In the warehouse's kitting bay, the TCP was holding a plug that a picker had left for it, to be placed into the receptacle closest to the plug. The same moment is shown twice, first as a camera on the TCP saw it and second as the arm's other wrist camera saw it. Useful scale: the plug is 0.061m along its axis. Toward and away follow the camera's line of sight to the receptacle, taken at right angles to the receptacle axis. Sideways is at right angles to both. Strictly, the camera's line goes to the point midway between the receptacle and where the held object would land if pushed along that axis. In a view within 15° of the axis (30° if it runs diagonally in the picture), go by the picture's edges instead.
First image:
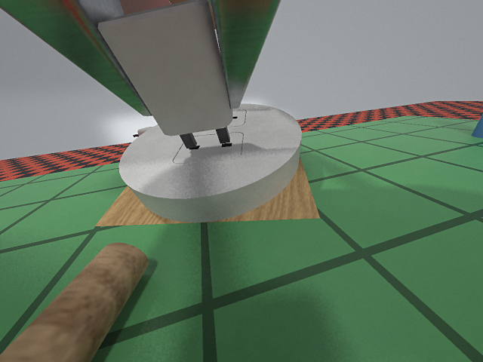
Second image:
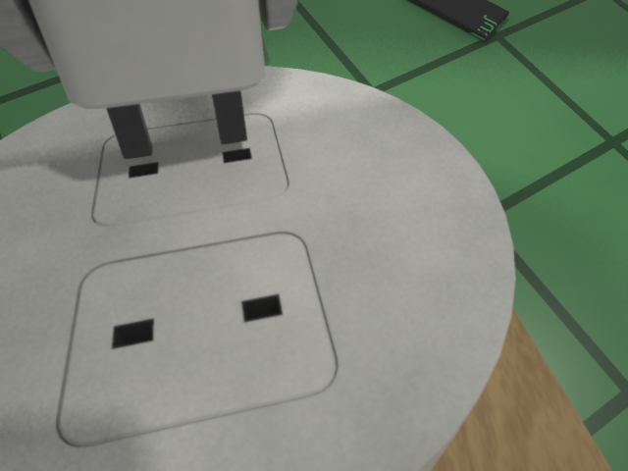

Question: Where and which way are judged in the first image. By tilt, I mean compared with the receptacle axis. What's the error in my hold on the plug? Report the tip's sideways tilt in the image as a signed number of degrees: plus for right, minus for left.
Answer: 4°
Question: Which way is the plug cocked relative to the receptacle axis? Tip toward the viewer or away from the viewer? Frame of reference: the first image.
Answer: Away
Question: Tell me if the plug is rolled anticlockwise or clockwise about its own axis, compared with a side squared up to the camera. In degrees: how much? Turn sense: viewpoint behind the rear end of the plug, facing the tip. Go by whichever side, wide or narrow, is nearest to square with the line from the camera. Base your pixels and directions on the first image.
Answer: Clockwise, 20°
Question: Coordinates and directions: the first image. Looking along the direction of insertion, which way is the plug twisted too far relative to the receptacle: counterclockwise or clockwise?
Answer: counterclockwise
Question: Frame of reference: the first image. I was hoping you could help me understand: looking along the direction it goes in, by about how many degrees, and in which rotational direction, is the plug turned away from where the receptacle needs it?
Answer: 3° counterclockwise
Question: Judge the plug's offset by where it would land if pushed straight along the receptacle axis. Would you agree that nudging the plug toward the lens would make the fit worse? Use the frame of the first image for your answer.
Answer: Yes
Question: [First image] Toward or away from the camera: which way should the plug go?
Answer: Away from the camera
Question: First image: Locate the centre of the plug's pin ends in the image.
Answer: (208, 144)
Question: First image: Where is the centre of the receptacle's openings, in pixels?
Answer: (210, 146)
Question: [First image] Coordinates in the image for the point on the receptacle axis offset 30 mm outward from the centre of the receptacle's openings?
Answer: (195, 97)
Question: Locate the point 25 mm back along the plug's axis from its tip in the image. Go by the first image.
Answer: (193, 106)
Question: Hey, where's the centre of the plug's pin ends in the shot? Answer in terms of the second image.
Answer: (187, 147)
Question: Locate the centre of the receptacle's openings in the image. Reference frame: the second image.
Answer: (190, 162)
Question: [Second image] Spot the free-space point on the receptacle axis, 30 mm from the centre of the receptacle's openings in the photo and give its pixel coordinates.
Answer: (153, 36)
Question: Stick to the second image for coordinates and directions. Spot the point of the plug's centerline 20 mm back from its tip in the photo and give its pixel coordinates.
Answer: (166, 60)
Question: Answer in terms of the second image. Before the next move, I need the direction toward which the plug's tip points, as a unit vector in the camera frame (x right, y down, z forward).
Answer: [0.03, 0.76, 0.64]
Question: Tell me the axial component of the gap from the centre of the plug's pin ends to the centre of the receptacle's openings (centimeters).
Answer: 0.30 cm
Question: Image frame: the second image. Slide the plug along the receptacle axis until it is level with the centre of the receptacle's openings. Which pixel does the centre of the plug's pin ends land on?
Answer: (190, 157)
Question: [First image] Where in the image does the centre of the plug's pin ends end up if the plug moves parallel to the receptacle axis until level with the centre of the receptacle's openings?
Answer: (209, 148)
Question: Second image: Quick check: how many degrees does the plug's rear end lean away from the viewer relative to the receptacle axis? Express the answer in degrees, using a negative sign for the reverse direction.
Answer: +8
